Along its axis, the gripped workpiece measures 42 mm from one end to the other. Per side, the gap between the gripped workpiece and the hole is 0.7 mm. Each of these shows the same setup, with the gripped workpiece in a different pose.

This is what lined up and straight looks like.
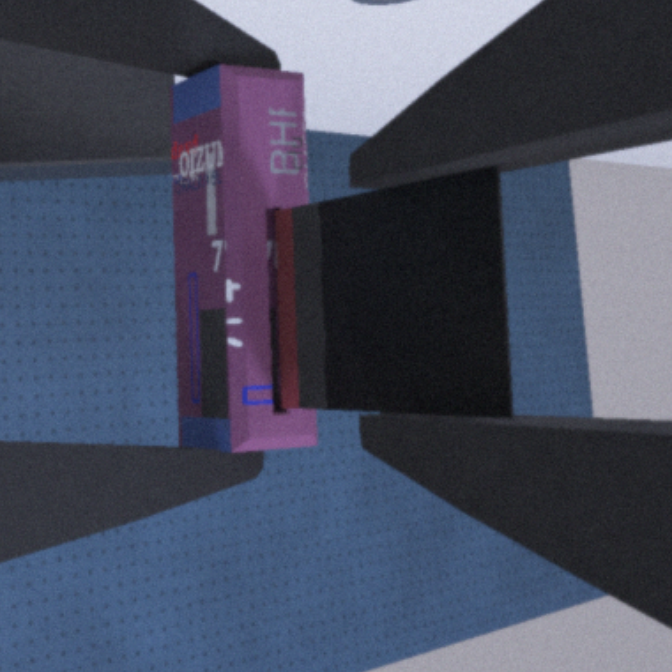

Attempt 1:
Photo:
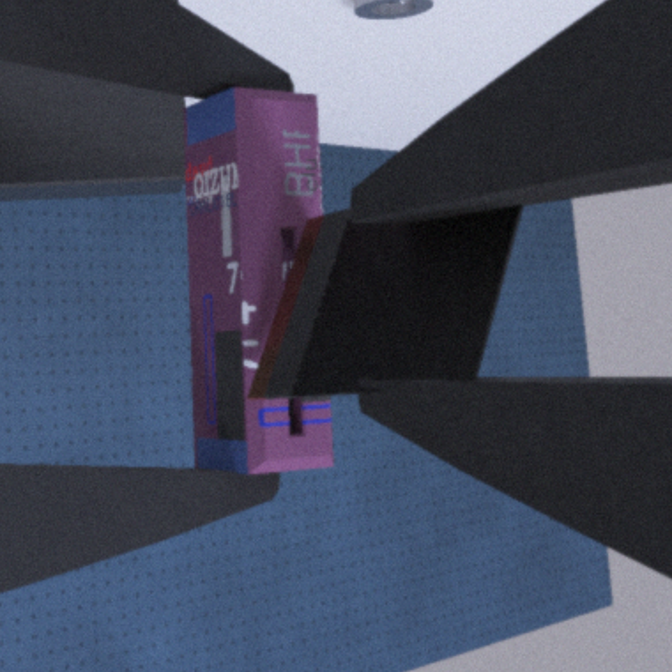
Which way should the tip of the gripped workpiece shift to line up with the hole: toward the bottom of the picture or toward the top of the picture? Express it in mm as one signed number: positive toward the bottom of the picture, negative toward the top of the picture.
3
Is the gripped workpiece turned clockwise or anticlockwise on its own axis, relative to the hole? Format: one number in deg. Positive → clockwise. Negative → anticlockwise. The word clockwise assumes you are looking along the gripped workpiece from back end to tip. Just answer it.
25
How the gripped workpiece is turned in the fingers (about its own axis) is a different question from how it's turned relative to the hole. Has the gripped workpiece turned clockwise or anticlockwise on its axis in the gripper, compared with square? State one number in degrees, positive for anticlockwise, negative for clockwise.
-25
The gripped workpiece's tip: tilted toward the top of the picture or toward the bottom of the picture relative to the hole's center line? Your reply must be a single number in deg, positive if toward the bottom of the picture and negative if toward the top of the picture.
2
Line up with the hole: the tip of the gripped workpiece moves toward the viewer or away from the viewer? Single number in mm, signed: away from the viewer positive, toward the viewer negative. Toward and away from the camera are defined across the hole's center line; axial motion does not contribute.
2
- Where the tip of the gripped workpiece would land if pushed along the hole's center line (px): (277, 307)
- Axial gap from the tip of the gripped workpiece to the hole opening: 1 mm

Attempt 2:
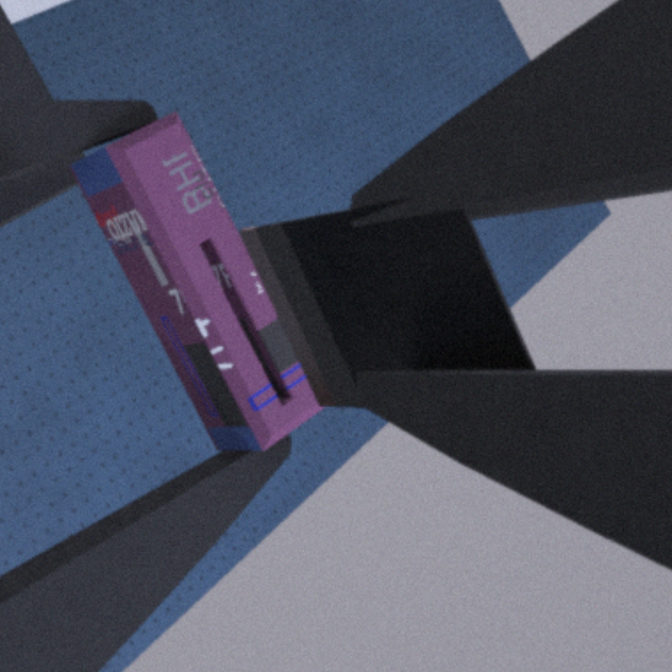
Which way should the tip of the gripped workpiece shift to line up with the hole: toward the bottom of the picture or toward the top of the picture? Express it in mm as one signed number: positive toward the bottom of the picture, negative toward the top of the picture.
0
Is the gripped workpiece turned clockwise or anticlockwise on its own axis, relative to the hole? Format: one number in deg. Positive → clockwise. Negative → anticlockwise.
1
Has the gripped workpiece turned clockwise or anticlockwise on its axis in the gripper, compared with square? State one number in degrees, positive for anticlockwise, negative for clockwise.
27
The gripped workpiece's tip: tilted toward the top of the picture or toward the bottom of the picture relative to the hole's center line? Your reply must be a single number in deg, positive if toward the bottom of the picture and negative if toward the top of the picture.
-3
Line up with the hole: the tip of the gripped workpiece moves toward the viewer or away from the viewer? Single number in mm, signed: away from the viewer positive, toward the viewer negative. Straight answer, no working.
7
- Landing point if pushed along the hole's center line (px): (204, 331)
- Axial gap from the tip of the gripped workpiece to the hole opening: 22 mm

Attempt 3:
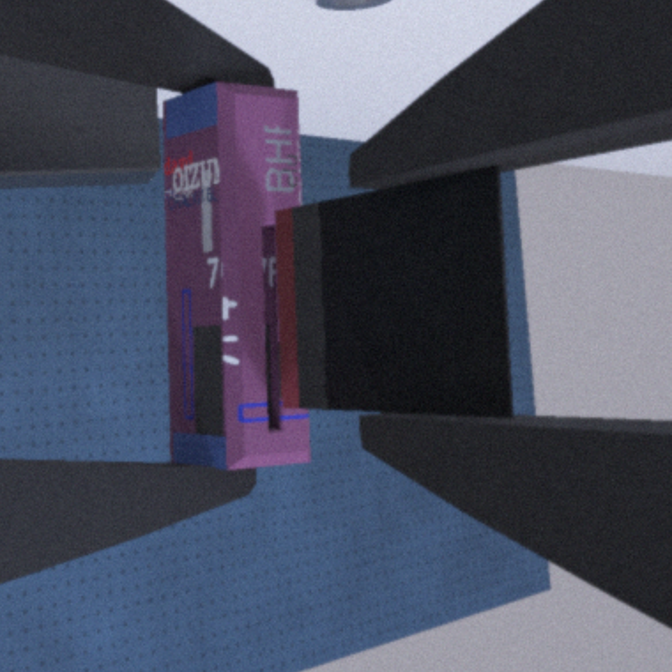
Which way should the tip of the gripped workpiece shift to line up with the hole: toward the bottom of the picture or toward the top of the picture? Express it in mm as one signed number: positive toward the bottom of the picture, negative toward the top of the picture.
2
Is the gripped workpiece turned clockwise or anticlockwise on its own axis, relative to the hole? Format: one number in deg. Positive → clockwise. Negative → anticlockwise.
0
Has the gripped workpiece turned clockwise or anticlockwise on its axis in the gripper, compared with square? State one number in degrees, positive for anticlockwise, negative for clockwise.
0
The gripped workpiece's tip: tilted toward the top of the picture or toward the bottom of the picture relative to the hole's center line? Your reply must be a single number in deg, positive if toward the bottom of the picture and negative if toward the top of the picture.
1
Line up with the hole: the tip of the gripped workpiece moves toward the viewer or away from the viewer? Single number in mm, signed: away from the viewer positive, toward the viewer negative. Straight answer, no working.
0
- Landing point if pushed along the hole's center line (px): (272, 309)
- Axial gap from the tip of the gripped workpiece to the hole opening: 2 mm

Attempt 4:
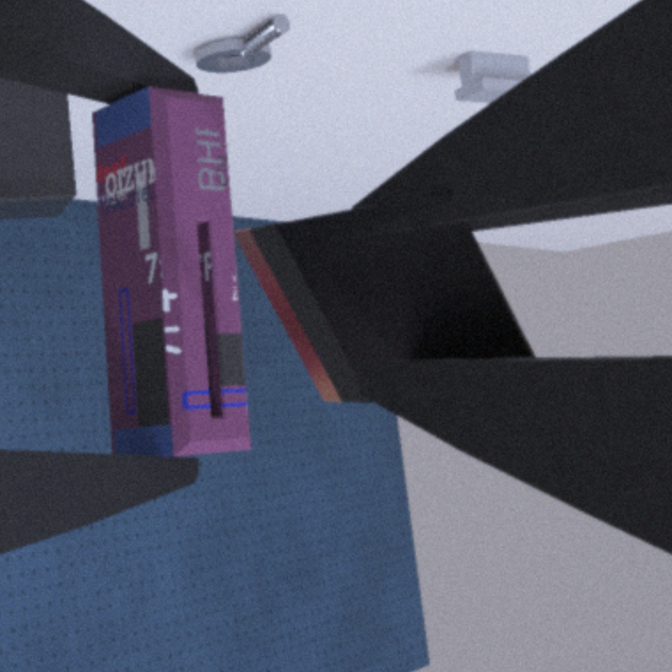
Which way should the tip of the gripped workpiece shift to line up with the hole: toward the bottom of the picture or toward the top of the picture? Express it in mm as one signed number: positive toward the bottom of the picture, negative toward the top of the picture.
-2
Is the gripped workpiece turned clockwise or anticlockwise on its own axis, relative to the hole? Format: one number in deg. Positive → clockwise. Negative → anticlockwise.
-31
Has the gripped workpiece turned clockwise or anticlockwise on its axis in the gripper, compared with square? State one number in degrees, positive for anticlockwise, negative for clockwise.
31
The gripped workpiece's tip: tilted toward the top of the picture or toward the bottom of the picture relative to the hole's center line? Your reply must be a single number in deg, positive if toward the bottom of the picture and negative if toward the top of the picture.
-3
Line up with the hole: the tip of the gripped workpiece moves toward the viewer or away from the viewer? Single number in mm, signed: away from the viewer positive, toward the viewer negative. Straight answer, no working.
-2
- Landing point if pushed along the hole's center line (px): (223, 327)
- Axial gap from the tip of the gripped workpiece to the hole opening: 12 mm

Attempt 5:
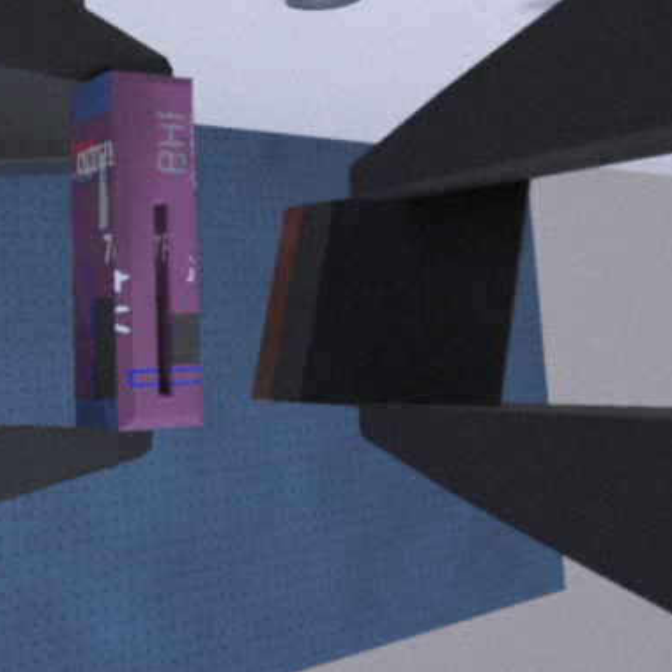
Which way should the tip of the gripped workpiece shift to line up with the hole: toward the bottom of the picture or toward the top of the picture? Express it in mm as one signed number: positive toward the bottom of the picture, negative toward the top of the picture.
-2
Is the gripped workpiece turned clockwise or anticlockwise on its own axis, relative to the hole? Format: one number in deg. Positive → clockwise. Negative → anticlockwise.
14
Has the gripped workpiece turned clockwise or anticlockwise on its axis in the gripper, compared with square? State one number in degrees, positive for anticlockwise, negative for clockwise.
-14
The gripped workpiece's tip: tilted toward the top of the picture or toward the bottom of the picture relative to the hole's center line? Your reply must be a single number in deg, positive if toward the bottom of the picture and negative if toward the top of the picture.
-1
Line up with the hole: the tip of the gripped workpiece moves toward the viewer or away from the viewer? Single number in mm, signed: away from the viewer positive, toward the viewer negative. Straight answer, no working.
-5
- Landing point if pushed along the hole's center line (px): (197, 308)
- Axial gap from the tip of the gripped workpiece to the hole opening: 19 mm

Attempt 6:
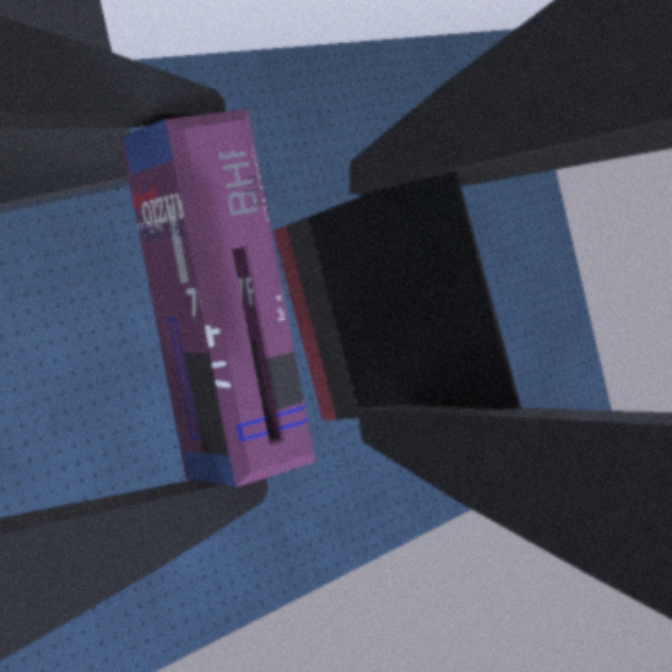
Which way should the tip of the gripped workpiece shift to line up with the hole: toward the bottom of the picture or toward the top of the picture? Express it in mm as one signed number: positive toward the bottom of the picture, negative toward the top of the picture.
2
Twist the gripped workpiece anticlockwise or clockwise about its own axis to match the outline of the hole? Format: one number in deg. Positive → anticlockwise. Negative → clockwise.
-1
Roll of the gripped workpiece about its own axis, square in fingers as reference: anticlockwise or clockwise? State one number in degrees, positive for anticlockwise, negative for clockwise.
12
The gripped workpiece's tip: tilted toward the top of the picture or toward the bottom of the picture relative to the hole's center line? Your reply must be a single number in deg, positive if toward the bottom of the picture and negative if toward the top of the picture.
4
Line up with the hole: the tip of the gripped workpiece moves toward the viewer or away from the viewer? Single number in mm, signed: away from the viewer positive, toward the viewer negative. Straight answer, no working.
-1
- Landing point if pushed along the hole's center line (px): (262, 326)
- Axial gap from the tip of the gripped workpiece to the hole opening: 9 mm

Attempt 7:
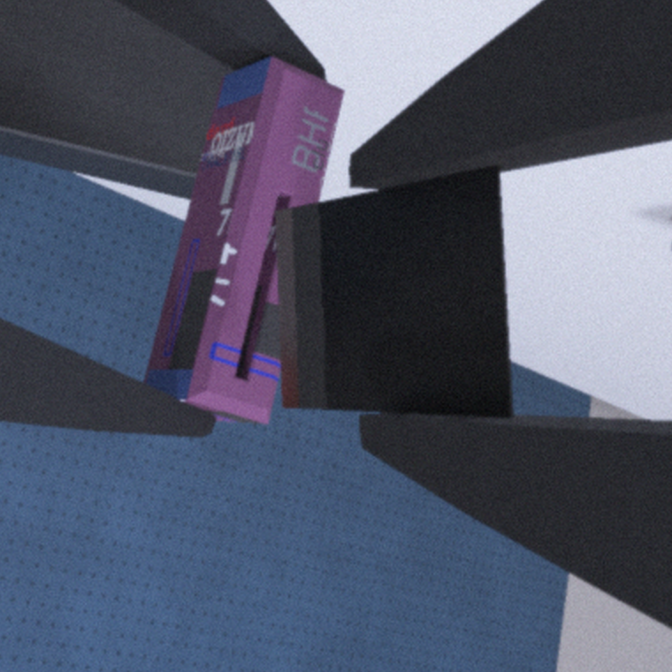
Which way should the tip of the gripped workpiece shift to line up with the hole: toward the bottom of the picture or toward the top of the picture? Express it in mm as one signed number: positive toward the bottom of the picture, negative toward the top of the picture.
-3
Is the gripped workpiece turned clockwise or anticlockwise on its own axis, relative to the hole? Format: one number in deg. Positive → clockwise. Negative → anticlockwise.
-18
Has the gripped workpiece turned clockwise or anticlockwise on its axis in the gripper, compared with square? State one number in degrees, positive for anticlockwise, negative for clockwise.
0
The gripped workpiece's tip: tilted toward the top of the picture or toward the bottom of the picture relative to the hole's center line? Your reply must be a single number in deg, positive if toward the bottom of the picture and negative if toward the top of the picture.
0
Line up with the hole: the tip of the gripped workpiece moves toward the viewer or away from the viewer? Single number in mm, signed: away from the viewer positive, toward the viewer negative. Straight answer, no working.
4
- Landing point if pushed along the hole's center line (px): (243, 311)
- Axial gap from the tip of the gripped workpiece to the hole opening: 9 mm
